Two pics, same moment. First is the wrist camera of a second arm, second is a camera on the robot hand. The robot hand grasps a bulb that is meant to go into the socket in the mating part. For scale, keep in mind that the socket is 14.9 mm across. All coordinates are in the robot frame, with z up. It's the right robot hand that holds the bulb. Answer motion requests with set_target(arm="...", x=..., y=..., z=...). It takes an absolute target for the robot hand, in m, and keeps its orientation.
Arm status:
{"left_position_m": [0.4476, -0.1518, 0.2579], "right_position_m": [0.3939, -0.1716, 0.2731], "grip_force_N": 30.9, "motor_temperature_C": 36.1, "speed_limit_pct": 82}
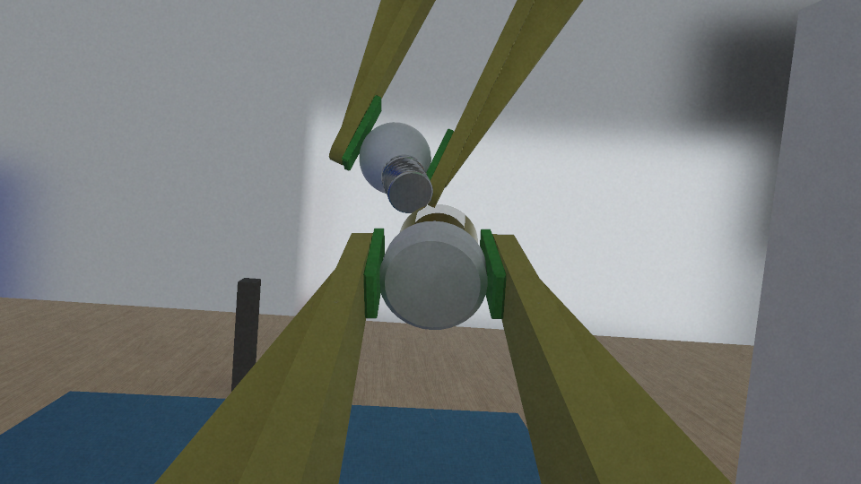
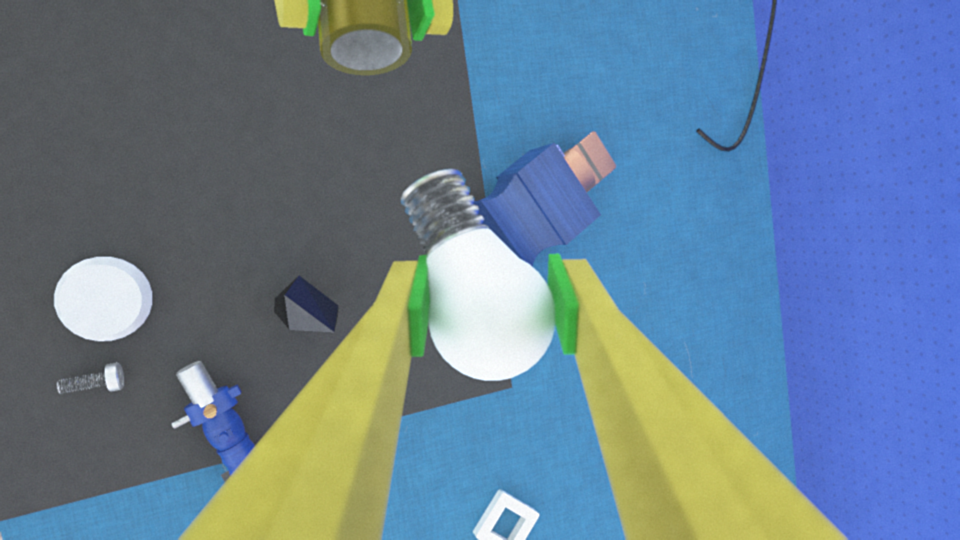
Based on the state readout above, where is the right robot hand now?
[0.3939, -0.1716, 0.2731]
